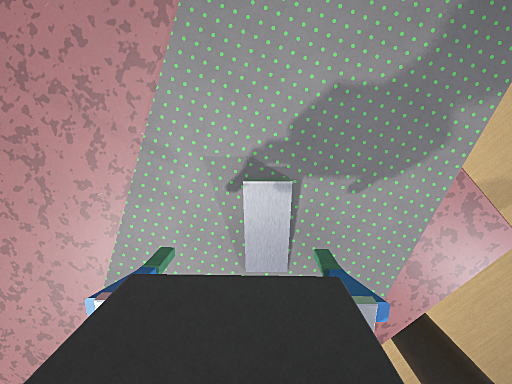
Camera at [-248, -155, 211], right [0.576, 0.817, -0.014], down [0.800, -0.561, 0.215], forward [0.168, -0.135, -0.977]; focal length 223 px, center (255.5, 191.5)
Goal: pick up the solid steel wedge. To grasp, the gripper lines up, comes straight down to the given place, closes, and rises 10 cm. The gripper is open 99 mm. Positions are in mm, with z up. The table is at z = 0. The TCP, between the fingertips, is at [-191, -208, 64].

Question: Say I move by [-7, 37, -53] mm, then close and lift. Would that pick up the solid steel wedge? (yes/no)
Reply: yes

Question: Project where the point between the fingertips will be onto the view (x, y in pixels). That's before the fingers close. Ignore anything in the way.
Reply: [275, 197]

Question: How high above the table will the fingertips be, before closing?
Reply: 12 mm
